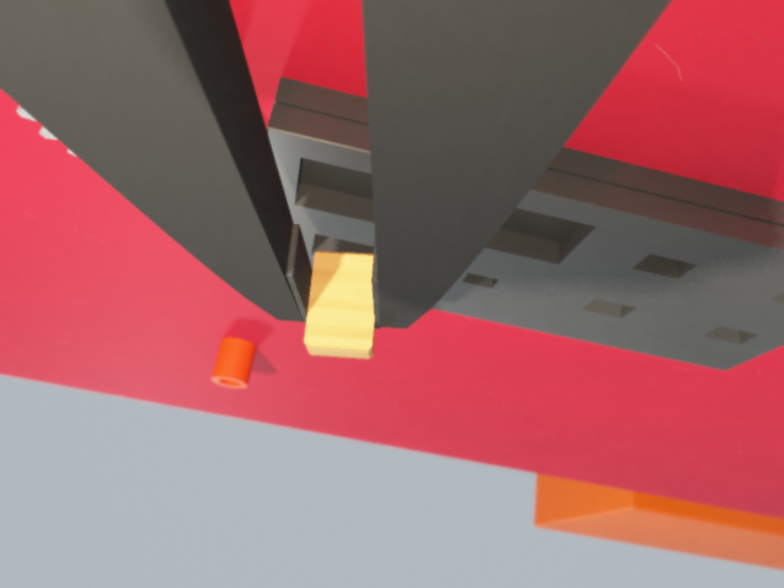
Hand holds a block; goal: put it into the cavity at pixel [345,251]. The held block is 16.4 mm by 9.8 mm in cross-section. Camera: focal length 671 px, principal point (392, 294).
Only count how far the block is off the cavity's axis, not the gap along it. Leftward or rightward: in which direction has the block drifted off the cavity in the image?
Rightward
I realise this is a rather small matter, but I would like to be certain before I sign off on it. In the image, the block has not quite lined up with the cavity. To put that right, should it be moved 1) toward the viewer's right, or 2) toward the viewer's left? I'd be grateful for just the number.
2
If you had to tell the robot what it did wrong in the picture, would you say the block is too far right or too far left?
I'd say it's too far right.
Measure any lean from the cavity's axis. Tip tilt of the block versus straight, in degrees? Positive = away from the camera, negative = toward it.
-4°
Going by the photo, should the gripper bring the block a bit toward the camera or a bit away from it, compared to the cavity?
A bit away from the camera, 28.9 mm.
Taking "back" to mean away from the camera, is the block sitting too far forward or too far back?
too far forward
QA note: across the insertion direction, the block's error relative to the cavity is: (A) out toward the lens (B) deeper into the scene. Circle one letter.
A
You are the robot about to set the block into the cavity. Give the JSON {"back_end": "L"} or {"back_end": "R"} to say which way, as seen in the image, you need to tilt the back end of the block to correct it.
{"back_end": "L"}
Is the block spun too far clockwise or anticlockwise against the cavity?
anticlockwise
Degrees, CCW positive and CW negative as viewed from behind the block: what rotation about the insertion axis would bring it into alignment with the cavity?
-11°
